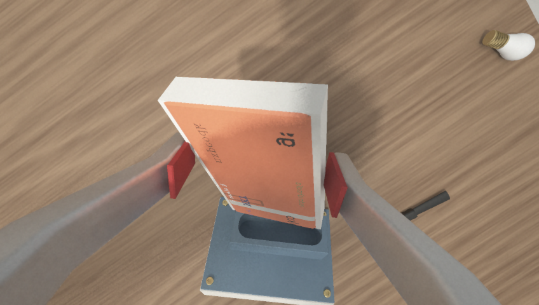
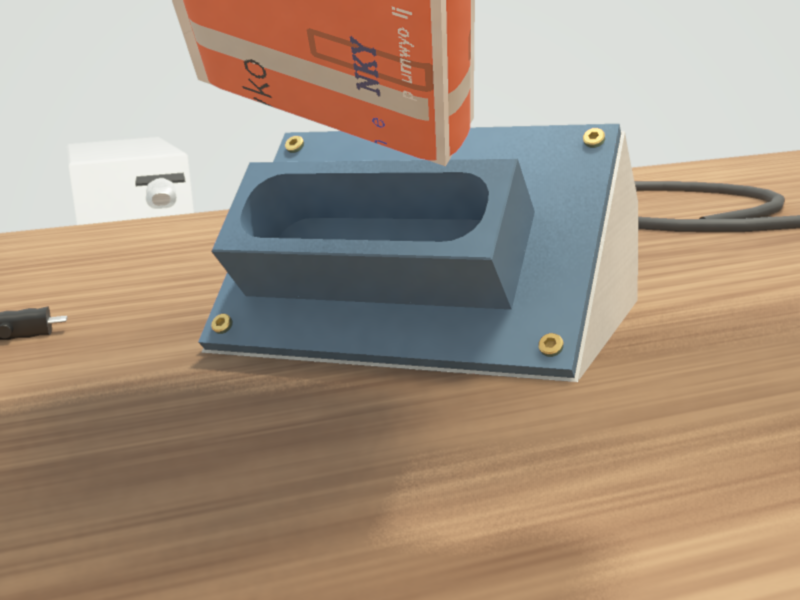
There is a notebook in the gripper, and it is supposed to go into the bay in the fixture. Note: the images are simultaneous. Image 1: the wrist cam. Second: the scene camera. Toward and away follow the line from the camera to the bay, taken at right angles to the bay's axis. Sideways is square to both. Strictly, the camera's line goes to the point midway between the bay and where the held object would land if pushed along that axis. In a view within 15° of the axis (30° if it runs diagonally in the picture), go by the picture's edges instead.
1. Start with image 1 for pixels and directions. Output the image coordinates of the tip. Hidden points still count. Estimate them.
(276, 209)
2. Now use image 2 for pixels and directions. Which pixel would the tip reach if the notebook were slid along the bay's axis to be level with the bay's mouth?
(388, 205)
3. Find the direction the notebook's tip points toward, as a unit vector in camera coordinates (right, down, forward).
[0.06, 0.51, 0.86]
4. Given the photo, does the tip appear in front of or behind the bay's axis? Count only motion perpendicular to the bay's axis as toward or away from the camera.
In front
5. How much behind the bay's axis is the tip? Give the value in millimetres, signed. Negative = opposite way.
-5
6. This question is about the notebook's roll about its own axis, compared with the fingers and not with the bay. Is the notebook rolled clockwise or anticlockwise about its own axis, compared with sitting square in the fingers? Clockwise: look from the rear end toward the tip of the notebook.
Clockwise
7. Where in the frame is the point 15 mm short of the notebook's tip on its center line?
(325, 45)
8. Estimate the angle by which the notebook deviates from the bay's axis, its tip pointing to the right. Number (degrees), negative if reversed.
-12
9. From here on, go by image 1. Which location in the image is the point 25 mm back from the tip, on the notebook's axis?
(270, 190)
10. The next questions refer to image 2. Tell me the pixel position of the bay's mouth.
(359, 205)
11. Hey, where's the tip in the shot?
(334, 99)
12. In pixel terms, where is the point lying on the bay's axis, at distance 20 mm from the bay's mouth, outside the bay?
(328, 148)
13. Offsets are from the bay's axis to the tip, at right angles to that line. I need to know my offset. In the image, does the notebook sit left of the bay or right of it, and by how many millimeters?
Right of it, 6 mm
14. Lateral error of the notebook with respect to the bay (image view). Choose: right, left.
Right
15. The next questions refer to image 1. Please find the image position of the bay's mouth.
(280, 228)
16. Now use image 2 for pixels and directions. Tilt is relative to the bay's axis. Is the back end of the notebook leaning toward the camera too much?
Yes
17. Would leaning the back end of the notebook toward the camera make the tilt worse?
Yes
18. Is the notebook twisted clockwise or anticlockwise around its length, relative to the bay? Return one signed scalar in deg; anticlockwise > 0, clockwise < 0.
-12
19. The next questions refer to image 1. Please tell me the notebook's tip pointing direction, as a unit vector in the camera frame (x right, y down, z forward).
[0.16, 0.59, 0.79]
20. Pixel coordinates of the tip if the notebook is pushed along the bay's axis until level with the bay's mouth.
(270, 227)
